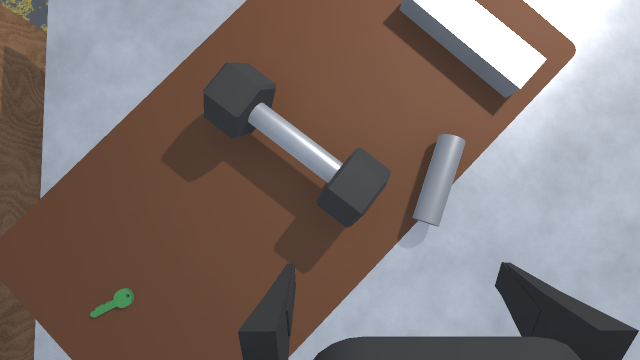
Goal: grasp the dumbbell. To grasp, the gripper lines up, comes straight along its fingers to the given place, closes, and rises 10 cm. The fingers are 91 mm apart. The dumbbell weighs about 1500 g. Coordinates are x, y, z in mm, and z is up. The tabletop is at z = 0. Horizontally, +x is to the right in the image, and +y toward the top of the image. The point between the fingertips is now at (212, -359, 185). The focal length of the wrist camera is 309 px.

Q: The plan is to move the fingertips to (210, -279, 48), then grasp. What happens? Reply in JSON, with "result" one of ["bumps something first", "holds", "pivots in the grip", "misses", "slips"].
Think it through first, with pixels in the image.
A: Open fingertips: (308, 153) and (408, 152)
Their height above the table: 48 mm
Way in: clear.
The fingers overlap it by 19 mm from their tips.
They meet a corner or a slope.
That's too steep for friction to hold.
Answer: {"result": "slips"}

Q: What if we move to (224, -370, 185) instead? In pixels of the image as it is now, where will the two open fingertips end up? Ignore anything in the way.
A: (322, 300) and (527, 300)

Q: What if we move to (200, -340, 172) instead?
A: (273, 231) and (456, 230)

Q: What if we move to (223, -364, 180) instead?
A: (320, 285) and (516, 284)

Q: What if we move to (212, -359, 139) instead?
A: (302, 258) and (454, 257)
